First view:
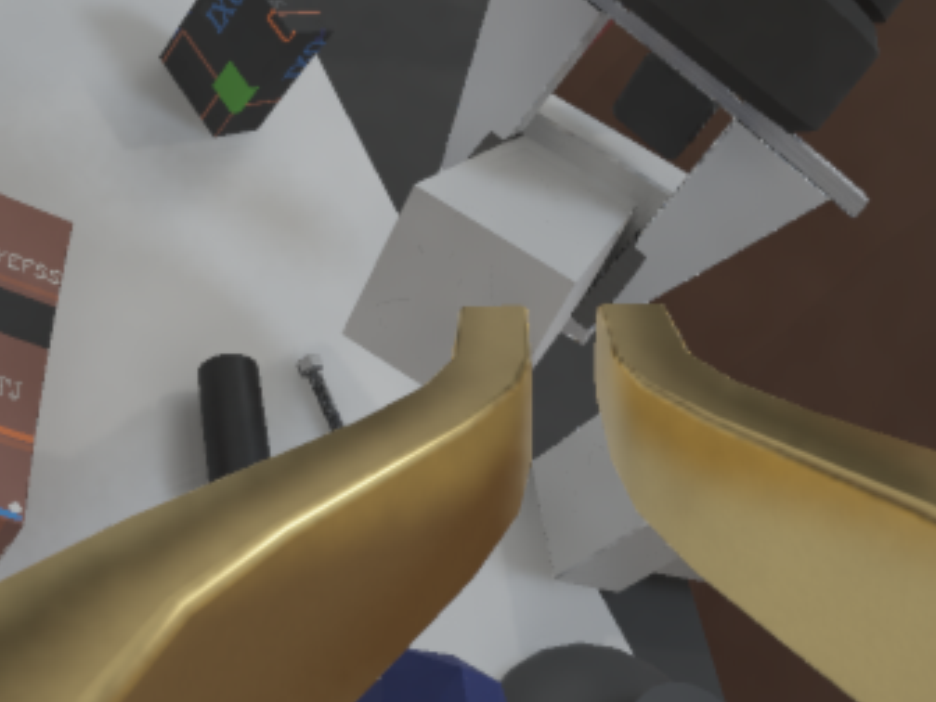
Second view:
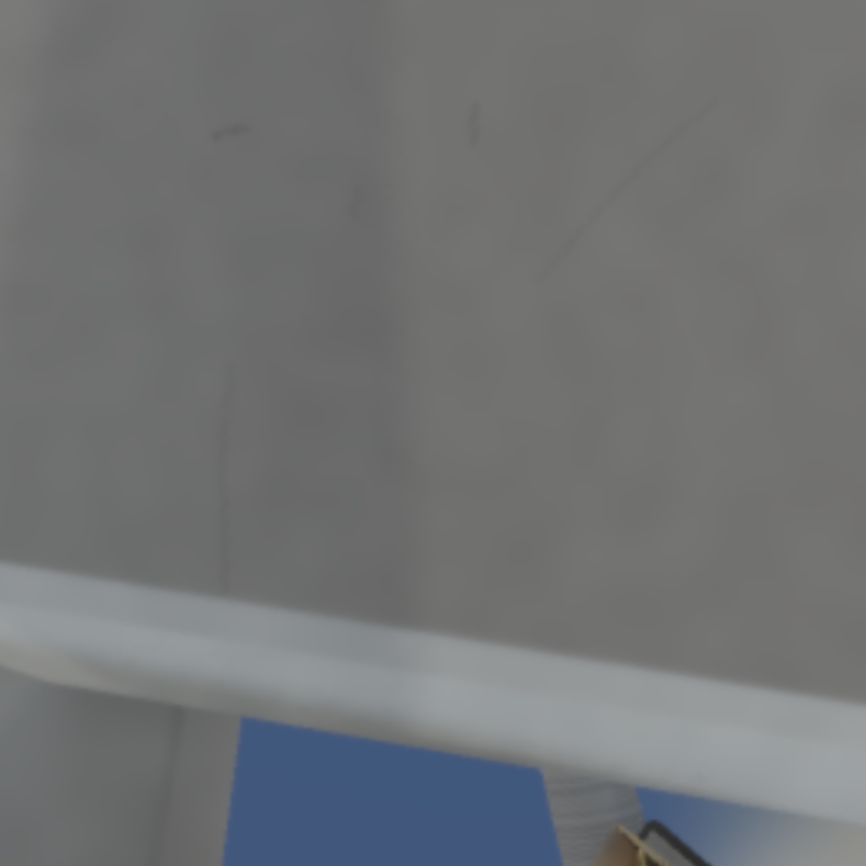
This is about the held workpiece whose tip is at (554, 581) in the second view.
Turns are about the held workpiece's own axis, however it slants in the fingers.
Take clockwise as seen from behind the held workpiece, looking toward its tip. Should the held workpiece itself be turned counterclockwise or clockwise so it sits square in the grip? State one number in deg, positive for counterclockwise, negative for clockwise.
9
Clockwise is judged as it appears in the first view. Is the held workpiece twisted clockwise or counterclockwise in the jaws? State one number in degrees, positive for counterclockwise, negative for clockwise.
9
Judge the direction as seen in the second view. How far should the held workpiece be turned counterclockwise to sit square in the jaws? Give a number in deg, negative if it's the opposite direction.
9
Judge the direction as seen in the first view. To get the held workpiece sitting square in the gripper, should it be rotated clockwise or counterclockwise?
clockwise
